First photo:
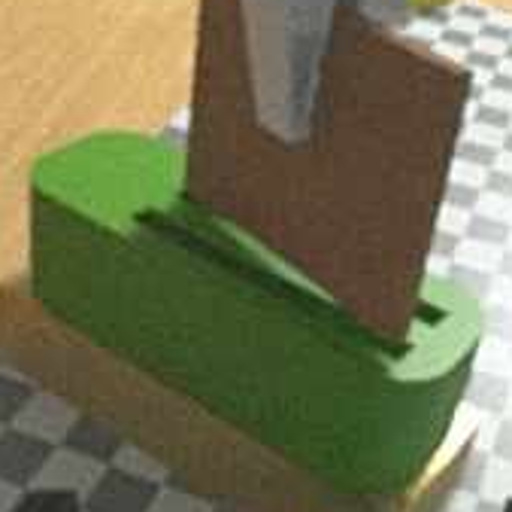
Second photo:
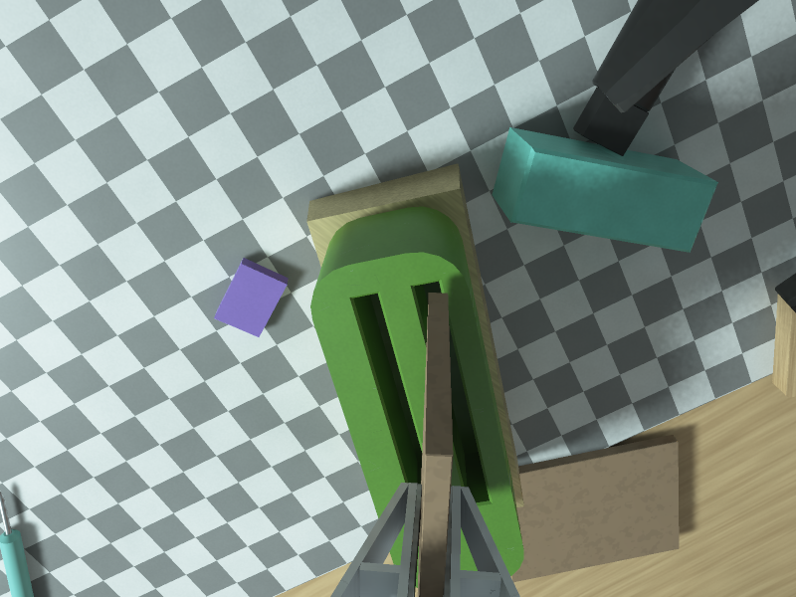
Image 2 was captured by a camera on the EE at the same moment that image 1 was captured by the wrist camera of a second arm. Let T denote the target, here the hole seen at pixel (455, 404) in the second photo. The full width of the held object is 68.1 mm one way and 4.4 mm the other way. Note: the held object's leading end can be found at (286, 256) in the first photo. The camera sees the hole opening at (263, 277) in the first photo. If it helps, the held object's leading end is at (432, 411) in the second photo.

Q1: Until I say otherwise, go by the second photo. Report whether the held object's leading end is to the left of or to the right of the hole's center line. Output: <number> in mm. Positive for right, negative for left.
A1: -5.8
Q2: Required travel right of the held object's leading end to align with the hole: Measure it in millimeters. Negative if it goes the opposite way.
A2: 5.8
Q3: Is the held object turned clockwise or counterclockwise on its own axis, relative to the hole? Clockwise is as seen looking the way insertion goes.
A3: Clockwise
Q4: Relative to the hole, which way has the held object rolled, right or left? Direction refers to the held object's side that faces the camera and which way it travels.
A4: Right
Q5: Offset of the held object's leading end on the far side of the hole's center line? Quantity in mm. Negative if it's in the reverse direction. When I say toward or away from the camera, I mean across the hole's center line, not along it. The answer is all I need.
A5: -0.4
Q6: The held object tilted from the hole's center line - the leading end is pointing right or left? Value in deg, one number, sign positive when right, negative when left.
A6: 1
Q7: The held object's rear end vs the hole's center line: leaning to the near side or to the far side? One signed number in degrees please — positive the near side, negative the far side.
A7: -1
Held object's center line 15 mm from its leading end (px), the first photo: (295, 194)
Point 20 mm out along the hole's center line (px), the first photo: (276, 195)
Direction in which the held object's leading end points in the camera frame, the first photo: [-0.14, 0.83, 0.54]
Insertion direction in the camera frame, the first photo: [-0.15, 0.81, 0.57]
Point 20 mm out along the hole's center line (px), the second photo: (458, 455)
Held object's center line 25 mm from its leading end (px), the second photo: (432, 481)
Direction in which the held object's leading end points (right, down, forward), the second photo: [0.04, -0.48, 0.88]
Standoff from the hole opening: 3.3 mm
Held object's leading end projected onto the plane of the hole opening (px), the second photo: (432, 403)
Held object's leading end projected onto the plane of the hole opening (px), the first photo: (284, 269)
